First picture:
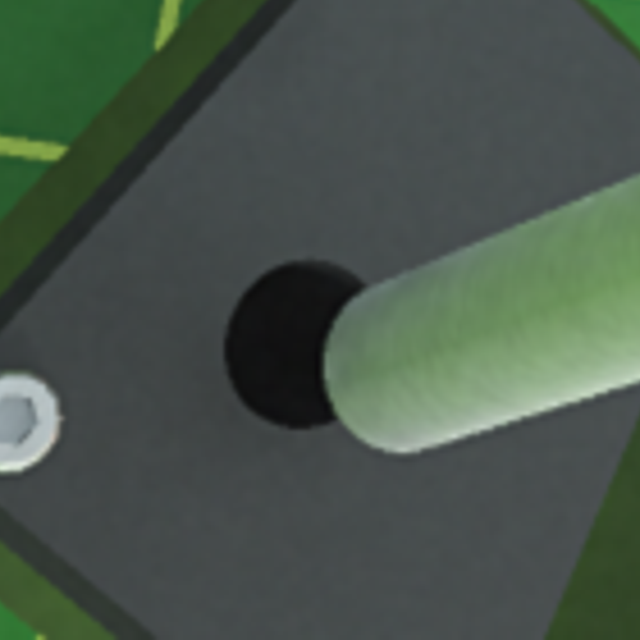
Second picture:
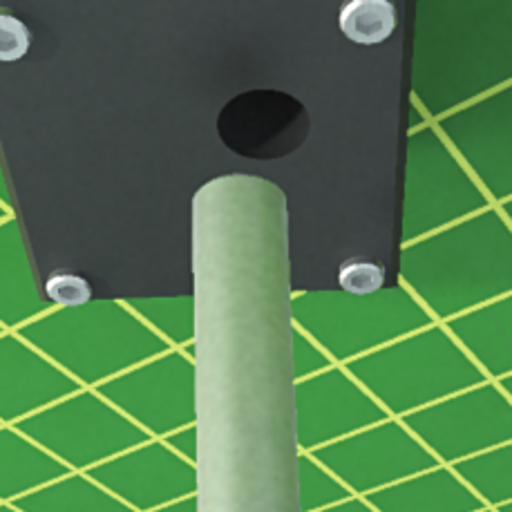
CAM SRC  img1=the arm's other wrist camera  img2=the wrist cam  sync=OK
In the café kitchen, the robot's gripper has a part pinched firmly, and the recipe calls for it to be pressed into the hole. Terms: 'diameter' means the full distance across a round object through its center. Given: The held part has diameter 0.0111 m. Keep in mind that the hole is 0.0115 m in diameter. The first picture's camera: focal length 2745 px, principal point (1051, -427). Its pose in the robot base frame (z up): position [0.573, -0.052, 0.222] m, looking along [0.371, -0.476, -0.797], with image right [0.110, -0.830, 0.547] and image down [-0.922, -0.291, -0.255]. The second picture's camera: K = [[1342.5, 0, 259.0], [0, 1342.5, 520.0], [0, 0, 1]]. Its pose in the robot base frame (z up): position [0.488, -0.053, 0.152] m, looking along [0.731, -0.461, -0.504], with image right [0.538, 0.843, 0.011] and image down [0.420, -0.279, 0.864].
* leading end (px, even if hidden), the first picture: (395, 368)
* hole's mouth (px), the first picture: (306, 343)
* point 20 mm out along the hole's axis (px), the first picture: (409, 333)
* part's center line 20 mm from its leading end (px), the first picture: (540, 314)
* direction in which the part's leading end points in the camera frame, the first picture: [-0.61, 0.37, 0.70]
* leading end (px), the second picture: (239, 195)
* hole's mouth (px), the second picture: (263, 125)
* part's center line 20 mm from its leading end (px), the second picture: (243, 345)
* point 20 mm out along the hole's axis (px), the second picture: (265, 249)
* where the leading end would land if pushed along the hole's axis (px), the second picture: (238, 126)
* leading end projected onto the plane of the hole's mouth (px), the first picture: (336, 372)

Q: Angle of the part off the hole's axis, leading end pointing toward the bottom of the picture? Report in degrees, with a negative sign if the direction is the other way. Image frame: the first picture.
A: 7

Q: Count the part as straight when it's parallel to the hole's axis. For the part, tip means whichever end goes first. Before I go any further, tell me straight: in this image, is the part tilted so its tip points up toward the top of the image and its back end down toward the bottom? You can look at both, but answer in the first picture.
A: No

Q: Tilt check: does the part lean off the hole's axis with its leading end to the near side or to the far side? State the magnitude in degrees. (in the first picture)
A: 6 deg to the near side

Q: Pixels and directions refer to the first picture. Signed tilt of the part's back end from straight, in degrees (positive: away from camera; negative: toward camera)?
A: +6°

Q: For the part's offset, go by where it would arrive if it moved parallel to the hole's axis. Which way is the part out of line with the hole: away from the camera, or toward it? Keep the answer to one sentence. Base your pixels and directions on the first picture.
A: It is out of line away from the camera.

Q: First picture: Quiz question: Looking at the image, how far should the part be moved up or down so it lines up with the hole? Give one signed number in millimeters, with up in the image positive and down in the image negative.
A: +2.1 mm
